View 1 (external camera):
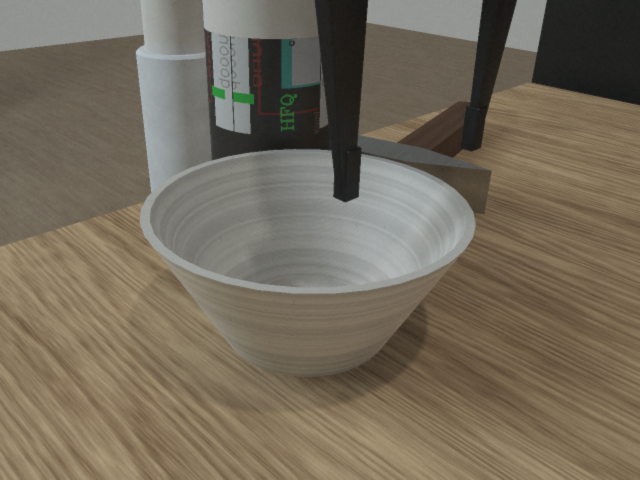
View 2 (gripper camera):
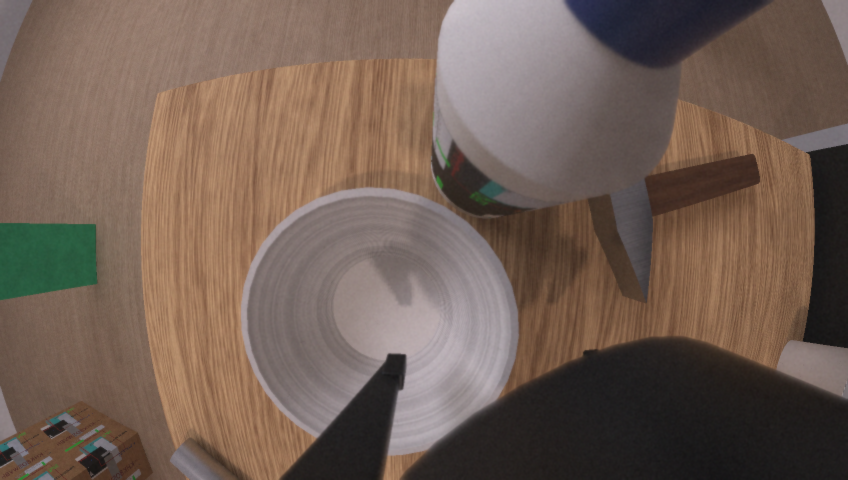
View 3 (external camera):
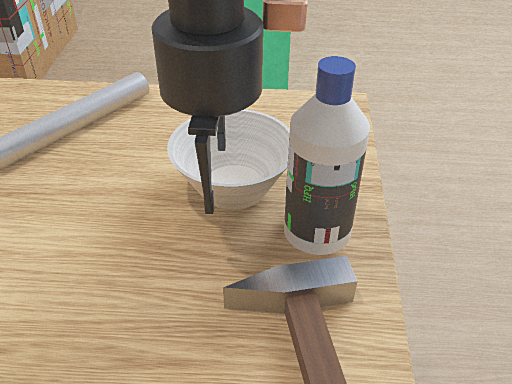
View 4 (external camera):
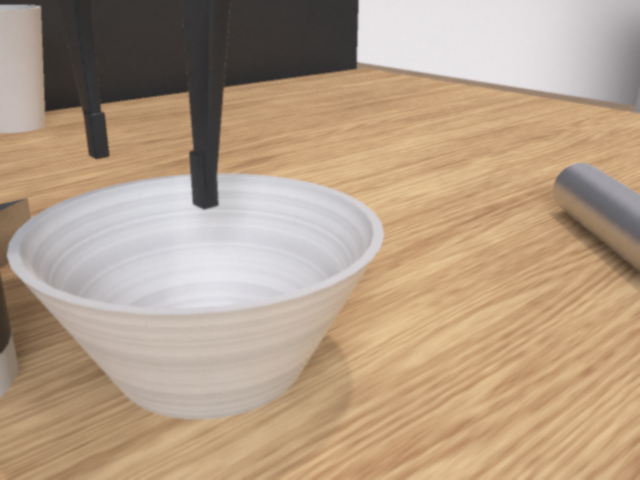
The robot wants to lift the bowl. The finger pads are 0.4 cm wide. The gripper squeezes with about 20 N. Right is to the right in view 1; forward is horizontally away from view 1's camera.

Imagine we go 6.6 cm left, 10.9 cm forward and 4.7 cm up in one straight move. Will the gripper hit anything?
Yes.
